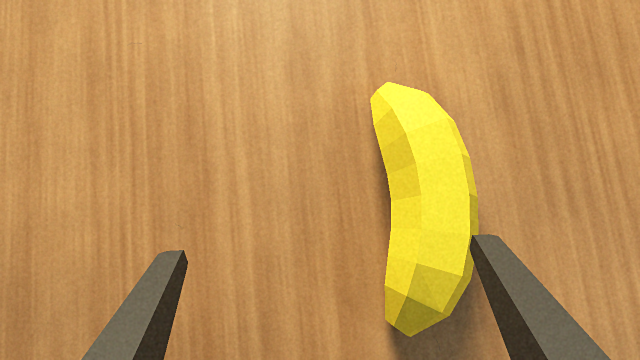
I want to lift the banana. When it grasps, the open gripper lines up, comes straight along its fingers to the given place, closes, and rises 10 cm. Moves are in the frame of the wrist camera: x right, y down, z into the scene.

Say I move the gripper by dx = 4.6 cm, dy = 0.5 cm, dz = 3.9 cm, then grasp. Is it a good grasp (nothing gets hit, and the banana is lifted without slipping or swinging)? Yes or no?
No
